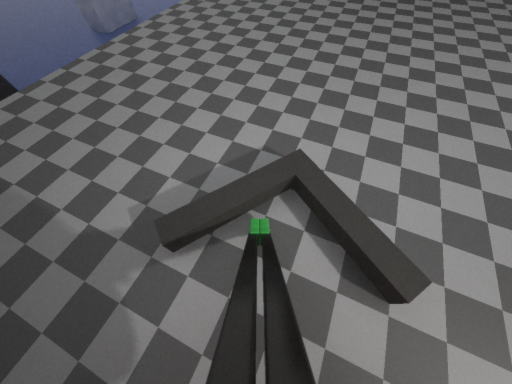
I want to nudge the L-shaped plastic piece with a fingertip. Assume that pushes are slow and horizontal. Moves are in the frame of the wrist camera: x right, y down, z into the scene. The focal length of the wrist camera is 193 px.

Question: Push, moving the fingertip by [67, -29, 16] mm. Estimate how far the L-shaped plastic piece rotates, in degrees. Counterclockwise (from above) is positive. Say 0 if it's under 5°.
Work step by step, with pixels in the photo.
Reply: The push goes from [259, 224] to [336, 187].
In the photo, it goes mostly right.
The center of mass is at [286, 208].
The push's line passes through the center of mass.
Pushing right, through the center of mass, slides it with almost no turn.
Answer: 0
